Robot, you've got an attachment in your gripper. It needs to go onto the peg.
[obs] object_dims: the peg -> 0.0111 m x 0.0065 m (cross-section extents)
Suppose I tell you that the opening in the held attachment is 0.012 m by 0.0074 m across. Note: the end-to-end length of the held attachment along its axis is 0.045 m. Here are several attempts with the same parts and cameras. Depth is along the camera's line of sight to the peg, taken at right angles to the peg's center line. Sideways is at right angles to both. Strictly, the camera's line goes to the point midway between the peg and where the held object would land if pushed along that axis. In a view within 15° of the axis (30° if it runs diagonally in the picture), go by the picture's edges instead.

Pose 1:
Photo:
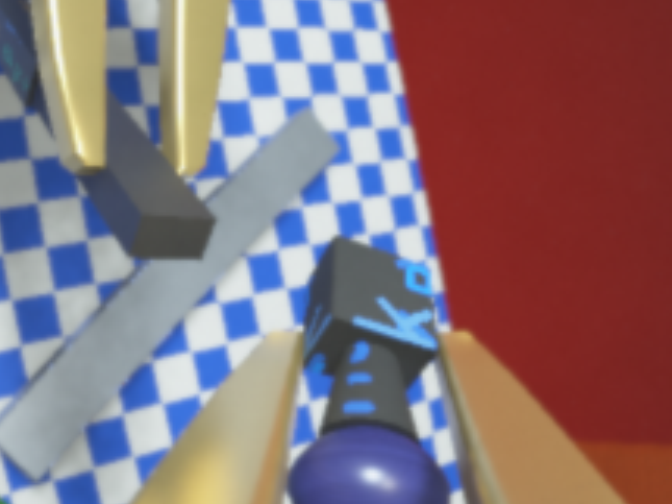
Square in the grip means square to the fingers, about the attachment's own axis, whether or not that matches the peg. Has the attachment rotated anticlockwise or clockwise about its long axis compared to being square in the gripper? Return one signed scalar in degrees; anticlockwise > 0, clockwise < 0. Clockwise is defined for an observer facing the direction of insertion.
-24
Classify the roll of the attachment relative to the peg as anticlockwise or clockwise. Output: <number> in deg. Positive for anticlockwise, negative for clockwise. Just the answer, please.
3
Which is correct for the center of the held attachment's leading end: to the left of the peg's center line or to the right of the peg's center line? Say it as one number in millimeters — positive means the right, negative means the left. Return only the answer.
16.9
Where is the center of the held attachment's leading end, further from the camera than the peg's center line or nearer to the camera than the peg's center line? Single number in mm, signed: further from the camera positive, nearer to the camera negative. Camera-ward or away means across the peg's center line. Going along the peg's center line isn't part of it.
26.5

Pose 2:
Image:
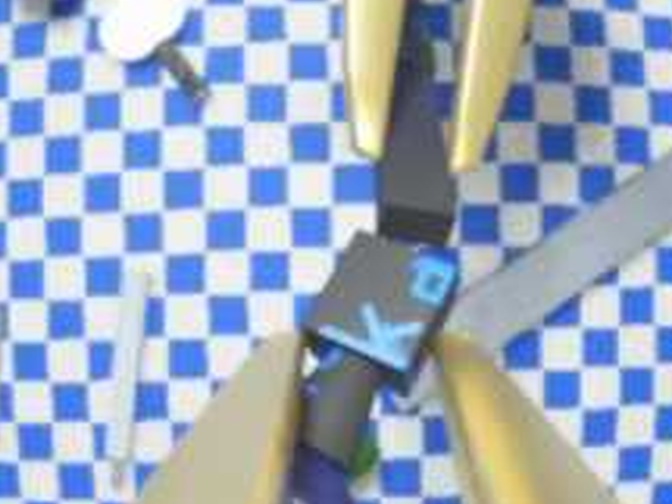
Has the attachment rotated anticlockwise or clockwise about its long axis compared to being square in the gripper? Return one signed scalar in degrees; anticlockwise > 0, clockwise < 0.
5
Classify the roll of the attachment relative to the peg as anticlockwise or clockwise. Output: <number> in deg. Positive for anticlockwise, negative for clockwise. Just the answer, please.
11
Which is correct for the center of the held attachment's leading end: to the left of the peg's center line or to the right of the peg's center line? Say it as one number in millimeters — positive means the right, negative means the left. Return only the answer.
-1.7
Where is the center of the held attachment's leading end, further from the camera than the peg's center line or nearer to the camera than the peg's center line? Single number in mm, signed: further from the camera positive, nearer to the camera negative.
1.1

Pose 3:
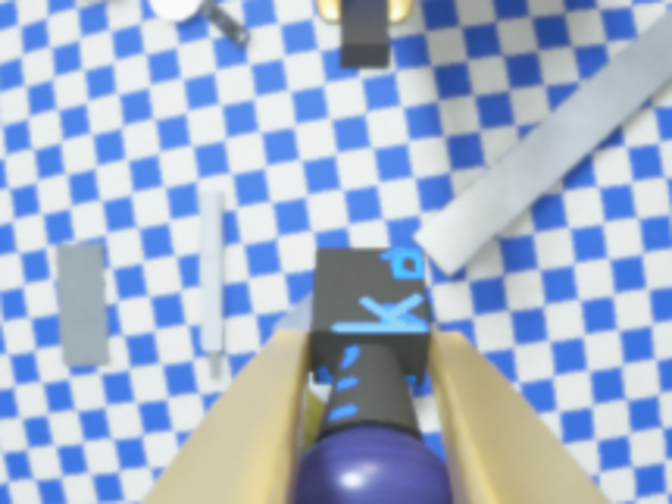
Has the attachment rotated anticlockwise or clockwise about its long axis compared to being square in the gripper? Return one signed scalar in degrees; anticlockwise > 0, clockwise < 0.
0
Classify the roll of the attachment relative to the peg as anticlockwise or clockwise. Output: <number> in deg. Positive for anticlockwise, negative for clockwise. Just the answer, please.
0
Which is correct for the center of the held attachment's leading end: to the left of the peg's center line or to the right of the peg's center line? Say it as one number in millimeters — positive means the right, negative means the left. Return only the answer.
0.0
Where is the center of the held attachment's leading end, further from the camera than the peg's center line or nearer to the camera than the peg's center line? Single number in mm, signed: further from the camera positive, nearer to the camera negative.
0.0

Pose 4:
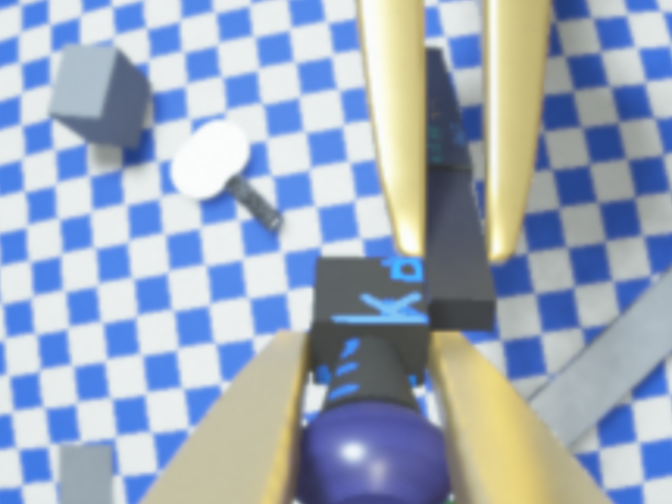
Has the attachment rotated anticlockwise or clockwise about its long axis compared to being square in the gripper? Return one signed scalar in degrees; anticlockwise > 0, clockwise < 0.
0
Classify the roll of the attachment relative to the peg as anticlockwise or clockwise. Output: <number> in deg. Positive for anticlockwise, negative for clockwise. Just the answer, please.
0
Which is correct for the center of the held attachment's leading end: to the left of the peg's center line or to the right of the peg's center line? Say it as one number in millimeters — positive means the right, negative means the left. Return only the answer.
-14.4
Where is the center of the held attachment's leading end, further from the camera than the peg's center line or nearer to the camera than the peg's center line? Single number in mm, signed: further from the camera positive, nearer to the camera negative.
-10.1

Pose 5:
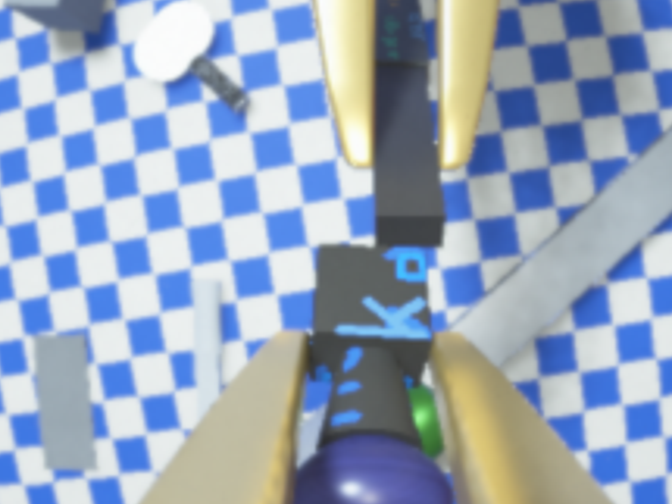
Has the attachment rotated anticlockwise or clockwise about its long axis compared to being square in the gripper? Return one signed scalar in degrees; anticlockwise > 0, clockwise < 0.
-5
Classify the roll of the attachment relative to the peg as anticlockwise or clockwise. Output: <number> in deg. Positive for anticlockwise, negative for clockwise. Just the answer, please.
-5
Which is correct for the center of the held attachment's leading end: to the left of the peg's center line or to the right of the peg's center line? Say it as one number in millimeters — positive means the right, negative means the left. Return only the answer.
-6.6

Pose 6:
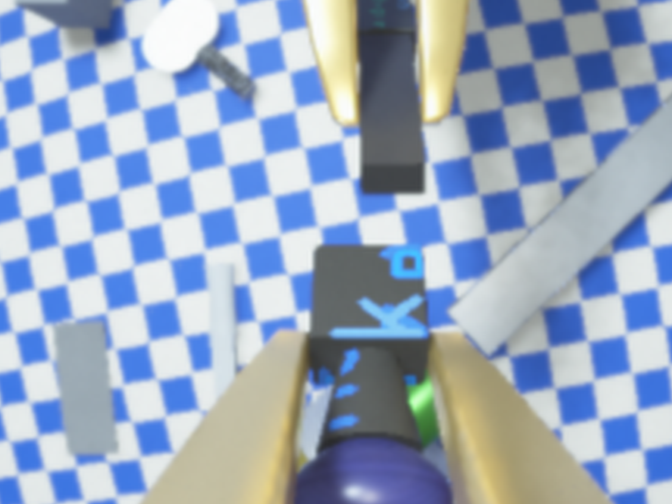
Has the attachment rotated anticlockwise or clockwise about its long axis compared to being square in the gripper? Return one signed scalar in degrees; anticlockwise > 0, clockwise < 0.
1
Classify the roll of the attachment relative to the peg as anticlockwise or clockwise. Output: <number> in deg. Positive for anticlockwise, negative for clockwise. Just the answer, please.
-1
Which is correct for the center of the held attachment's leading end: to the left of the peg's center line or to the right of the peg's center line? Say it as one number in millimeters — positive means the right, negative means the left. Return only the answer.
-4.4
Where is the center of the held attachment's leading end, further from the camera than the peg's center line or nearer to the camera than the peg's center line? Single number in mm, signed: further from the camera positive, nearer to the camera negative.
1.3

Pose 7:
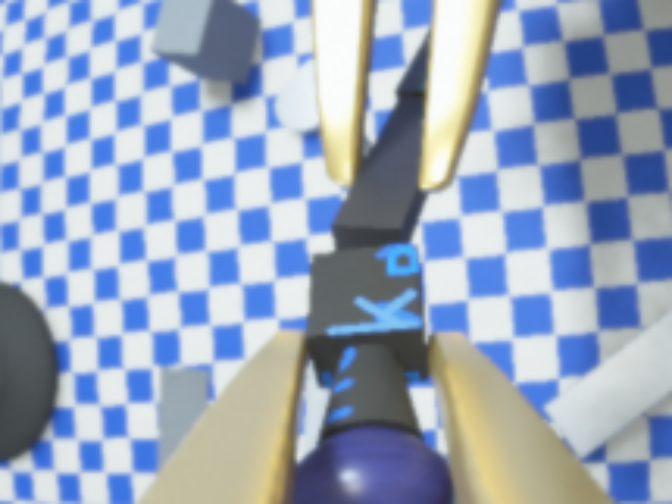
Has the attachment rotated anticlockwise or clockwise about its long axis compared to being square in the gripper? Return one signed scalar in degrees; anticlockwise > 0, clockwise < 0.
8
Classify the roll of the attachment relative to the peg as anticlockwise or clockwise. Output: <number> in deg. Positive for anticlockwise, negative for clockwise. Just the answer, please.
0
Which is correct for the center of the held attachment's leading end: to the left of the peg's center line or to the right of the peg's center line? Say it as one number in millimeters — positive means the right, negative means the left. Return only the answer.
2.0
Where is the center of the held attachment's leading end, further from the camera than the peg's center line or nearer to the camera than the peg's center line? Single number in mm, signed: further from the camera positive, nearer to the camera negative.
0.5

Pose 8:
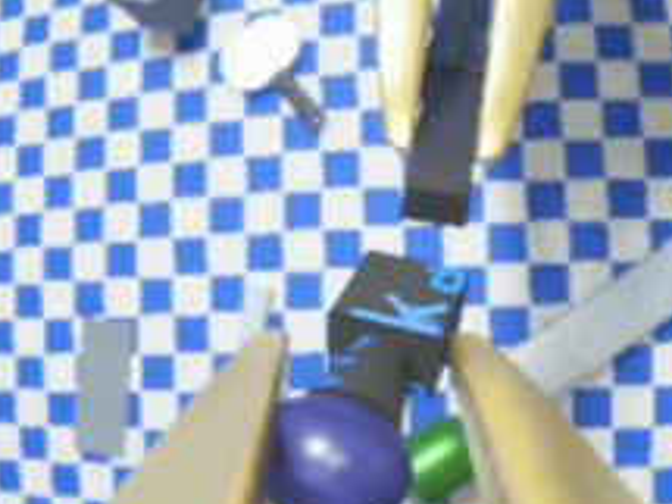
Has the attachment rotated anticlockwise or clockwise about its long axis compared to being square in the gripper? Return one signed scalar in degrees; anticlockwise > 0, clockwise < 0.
-2
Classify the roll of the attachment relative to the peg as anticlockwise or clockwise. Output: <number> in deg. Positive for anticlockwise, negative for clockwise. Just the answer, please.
1
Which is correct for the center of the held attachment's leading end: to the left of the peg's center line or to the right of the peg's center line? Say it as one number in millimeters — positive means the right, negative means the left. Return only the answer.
-1.3
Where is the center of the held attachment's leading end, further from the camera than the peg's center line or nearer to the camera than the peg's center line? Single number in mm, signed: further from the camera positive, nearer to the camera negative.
5.0
